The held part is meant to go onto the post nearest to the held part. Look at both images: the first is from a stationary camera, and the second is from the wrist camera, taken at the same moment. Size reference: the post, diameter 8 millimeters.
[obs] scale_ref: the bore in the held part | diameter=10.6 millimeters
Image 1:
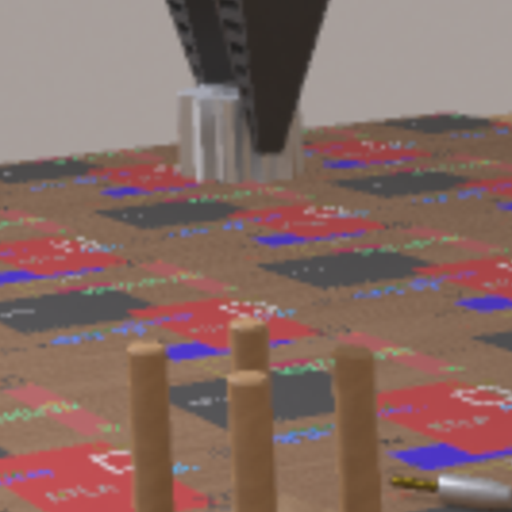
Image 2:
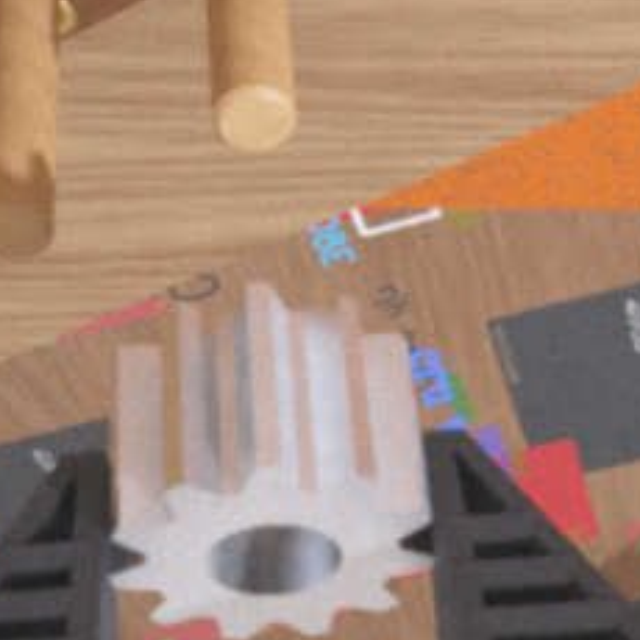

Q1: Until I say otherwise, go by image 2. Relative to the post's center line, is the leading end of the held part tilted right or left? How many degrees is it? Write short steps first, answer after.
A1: Leading end at (261, 385)
10 mm back along its center line: (268, 485)
If it were straight, that would be at (268, 485)
The difference has a component of 0.0 px right
At about 12.62 px/mm, that's 0.0 / 12.62 = 0.0 mm
Its back end leans asin(0.0 / 10) = 0° that way
Final answer: 0°

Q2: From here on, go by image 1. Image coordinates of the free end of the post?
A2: (248, 321)

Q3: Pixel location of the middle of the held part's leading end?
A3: (241, 172)

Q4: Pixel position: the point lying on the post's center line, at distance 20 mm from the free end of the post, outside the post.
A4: (243, 226)

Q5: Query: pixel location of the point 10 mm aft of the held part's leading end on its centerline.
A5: (238, 124)

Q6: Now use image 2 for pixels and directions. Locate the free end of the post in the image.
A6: (254, 124)

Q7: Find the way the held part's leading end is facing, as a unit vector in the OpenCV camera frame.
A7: [-0.08, -0.84, 0.54]

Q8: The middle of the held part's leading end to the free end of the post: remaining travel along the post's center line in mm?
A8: 31.3 mm

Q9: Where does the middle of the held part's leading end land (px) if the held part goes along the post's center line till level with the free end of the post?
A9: (244, 123)

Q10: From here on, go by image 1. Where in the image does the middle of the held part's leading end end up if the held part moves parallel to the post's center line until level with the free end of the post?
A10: (248, 323)
